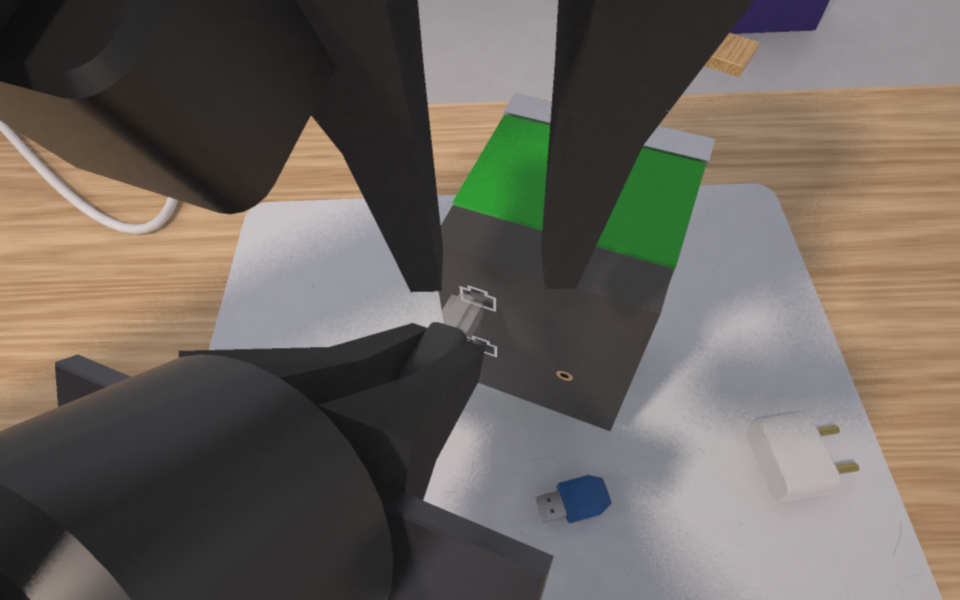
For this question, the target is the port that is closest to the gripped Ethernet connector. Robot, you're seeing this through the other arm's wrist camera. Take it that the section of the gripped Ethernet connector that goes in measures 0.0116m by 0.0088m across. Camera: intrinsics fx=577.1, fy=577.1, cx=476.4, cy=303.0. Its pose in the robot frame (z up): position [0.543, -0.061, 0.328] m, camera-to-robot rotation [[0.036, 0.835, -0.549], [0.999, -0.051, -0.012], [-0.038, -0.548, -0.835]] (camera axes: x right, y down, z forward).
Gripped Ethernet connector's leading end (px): [467, 305]
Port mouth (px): [478, 299]
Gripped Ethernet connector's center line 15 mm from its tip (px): [449, 336]
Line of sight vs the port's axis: 60 degrees
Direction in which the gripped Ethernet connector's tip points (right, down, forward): [0.39, -0.69, 0.61]
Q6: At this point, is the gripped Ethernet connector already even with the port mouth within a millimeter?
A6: No
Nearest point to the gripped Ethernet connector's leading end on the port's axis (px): [468, 318]
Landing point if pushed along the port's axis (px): [478, 284]
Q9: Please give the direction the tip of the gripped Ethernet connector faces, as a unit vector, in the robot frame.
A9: [-0.90, 0.42, -0.15]
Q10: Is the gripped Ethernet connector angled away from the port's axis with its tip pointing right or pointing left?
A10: Right
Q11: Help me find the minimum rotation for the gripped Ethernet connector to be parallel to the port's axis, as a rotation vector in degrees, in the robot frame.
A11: [4, 8, 0]
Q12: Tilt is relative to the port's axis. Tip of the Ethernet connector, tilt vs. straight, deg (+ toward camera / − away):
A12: -8°
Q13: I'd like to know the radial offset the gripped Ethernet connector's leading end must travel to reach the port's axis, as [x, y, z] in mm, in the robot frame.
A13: [-0.1, -0.3, -9.3]
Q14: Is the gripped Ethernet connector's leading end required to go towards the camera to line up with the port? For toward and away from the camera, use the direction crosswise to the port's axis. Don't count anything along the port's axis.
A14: No
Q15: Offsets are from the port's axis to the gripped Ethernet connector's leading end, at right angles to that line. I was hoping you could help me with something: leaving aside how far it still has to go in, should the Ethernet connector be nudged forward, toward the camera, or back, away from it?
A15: back
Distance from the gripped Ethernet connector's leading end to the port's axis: 9.3 mm
